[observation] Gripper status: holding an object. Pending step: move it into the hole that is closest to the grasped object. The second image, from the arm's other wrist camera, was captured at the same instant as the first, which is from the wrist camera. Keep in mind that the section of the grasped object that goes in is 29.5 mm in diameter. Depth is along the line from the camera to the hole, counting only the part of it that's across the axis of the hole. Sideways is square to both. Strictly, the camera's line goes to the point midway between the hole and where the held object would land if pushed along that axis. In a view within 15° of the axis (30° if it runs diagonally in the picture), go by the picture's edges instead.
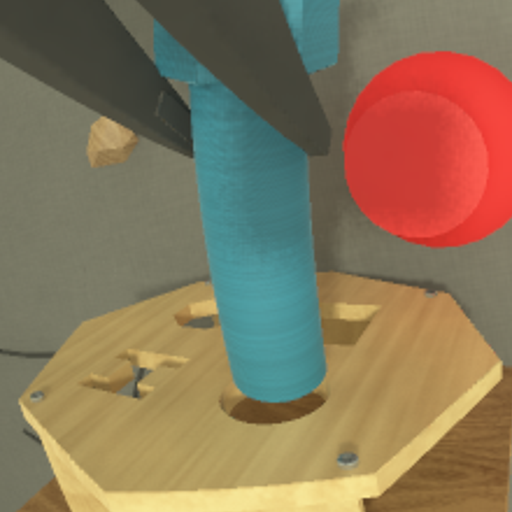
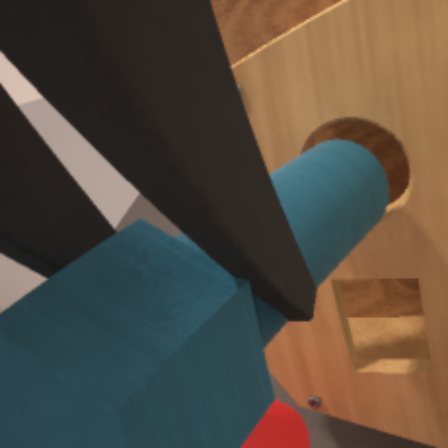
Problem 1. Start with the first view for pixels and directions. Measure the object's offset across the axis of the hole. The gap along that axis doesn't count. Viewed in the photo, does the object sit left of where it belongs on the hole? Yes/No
No
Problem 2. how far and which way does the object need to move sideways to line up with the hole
2.9 mm left
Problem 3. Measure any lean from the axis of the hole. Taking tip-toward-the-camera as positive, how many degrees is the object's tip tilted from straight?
-10.8 degrees
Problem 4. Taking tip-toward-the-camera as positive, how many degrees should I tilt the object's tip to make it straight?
10.8 degrees
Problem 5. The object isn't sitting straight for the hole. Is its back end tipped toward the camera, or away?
Toward
